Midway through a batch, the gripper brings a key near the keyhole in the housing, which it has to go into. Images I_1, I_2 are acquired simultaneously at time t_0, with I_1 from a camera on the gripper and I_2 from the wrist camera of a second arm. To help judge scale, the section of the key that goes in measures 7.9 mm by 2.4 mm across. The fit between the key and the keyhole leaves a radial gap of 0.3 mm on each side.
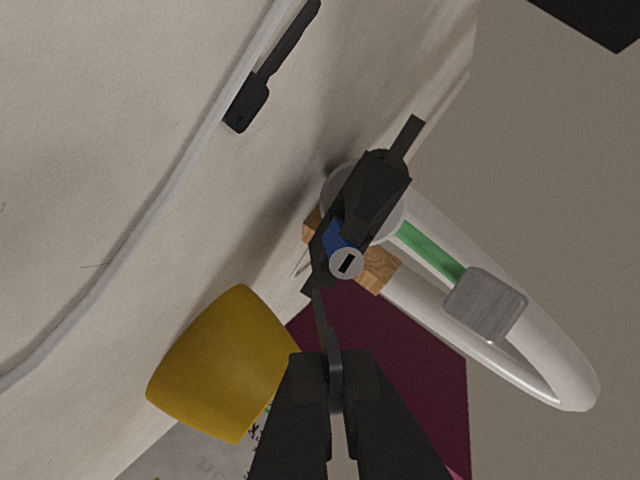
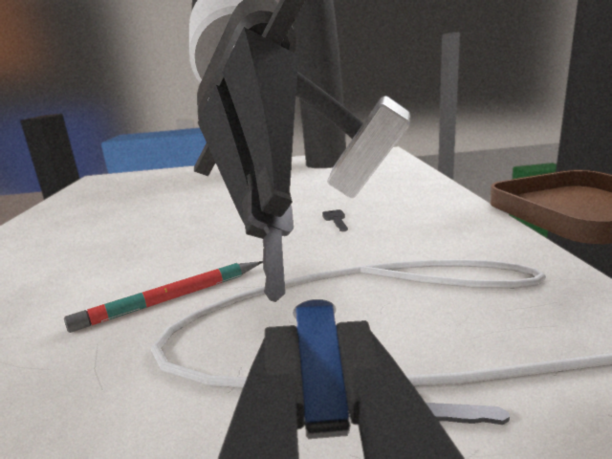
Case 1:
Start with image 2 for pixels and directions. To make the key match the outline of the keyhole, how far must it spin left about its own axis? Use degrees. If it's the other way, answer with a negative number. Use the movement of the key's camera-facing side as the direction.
32
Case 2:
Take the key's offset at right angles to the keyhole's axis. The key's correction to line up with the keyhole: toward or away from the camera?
Toward
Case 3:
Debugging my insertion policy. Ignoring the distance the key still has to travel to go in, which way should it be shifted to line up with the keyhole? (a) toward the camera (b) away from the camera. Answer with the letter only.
a
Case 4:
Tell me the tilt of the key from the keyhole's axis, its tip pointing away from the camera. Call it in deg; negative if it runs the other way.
0
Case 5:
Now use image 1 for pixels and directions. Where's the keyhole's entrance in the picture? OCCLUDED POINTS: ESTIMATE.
(346, 263)
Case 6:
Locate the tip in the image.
(315, 294)
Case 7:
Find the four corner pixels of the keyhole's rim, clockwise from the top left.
(349, 252), (355, 256), (344, 273), (337, 270)
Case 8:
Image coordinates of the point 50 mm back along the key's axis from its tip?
(334, 385)
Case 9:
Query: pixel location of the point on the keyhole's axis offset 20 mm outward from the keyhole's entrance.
(356, 287)
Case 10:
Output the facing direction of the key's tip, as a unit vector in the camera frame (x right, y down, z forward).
[-0.11, -0.39, 0.92]
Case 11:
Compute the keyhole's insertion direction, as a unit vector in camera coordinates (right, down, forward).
[-0.11, -0.39, 0.92]
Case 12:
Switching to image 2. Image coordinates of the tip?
(274, 299)
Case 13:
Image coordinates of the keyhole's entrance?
(314, 311)
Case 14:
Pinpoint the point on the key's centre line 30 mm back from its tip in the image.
(271, 235)
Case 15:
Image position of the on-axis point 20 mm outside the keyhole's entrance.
(308, 262)
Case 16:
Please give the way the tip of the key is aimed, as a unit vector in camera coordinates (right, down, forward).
[0.08, 0.73, -0.67]
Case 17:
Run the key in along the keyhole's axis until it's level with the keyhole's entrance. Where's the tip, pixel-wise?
(275, 327)
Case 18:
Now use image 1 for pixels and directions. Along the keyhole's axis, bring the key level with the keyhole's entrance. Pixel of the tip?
(312, 280)
